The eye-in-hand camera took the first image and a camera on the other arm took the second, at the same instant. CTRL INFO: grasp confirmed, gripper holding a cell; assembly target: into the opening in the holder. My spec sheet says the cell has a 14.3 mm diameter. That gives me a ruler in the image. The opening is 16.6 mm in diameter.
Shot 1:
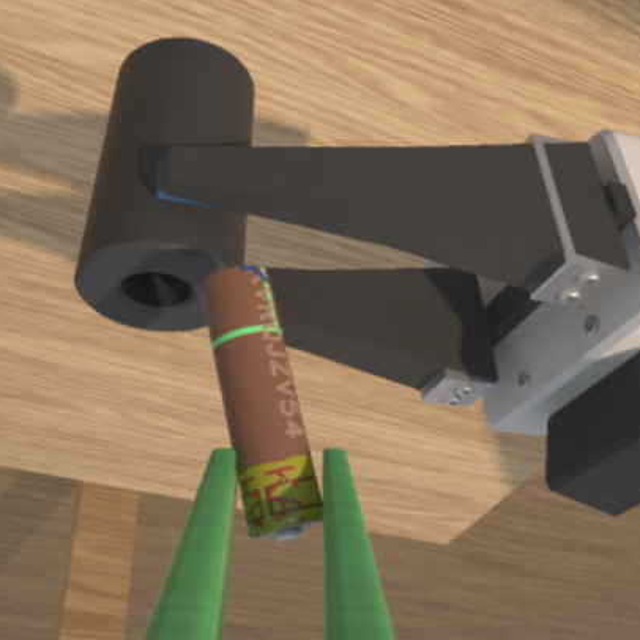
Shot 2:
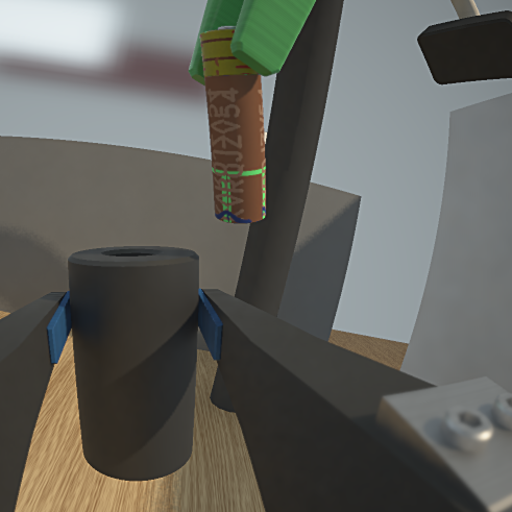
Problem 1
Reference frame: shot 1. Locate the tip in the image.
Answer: (233, 278)
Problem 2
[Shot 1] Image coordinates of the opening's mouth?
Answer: (156, 294)
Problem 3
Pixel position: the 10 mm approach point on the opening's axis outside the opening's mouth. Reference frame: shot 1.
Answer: (151, 330)
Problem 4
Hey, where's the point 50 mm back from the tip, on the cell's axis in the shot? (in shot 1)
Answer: (288, 530)
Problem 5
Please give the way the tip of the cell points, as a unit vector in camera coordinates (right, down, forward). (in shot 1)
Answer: [-0.24, -0.87, 0.43]
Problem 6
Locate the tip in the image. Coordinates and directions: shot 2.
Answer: (240, 215)
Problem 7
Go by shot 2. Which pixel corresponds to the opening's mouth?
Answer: (132, 252)
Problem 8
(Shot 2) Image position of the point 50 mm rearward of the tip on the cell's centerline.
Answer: (228, 32)
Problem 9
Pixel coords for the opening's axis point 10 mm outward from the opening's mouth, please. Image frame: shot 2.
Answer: (131, 219)
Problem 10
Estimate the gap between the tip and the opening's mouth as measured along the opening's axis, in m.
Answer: 0.0116 m
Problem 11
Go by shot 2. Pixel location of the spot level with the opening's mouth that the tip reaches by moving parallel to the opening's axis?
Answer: (239, 256)
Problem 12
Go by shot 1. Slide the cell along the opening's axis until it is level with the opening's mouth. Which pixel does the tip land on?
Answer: (237, 233)
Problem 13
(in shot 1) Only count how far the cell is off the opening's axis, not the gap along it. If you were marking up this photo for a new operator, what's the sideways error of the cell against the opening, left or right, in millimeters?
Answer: Right, 16.6 mm
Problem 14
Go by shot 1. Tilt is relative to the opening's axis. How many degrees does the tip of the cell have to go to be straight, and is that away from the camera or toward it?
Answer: 10°, away from the camera
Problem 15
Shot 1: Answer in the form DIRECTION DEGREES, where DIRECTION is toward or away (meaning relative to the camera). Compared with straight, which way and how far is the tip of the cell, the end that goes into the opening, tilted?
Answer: toward 10
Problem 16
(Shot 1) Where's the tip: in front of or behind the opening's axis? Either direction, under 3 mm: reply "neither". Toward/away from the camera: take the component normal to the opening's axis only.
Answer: In front
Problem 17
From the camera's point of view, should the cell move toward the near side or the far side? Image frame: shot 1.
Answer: Toward the far side.
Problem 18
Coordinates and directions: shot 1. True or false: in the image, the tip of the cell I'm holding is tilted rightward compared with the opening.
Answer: False
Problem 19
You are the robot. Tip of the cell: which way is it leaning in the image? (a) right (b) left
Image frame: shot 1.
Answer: b
